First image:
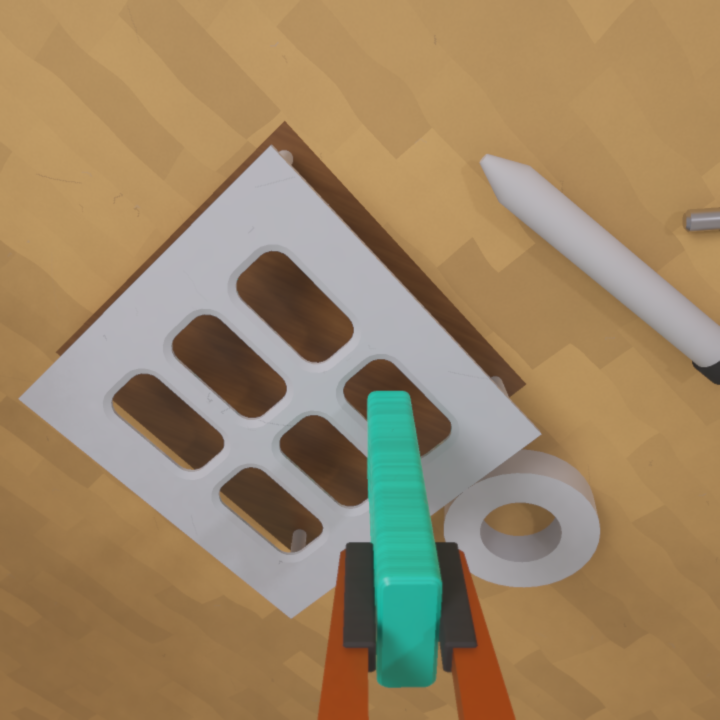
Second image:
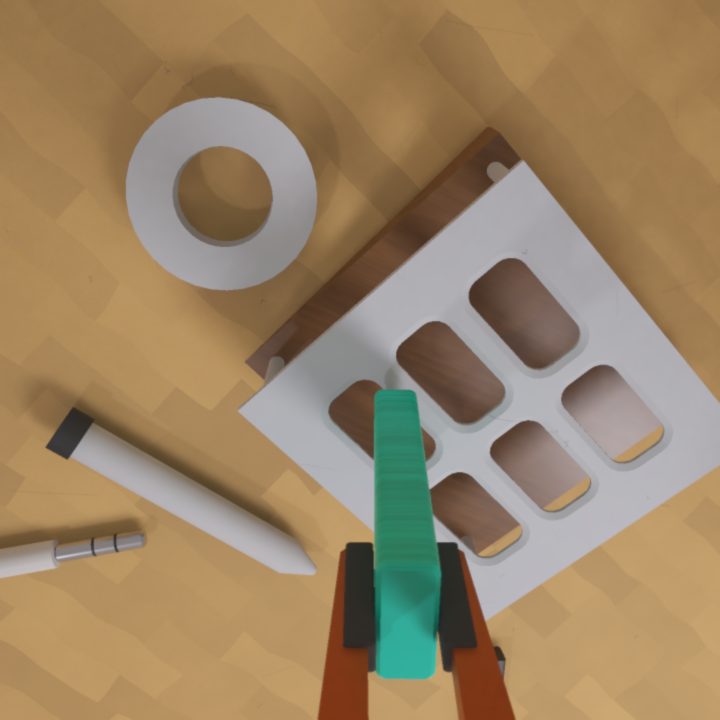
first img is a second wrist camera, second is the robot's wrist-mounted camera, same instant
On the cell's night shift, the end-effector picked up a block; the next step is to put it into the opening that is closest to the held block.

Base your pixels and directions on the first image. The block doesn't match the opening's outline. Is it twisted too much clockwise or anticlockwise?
clockwise
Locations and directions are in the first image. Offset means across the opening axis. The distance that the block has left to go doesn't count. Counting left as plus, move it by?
-3 mm
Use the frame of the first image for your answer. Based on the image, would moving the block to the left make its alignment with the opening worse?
Yes
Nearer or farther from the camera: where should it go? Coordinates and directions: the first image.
nearer
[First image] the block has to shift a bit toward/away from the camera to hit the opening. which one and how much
toward, 3 mm
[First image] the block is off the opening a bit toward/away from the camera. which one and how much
away, 3 mm
